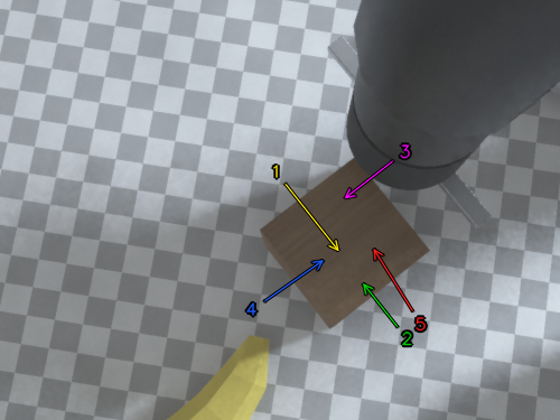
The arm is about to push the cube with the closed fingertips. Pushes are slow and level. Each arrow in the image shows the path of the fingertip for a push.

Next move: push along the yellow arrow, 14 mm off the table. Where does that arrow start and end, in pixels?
From [285, 183] to [337, 250]

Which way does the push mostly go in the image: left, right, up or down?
down

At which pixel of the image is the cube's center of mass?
[341, 247]

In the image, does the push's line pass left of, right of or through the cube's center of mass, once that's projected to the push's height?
Through it

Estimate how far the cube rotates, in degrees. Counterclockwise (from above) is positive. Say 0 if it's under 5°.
0
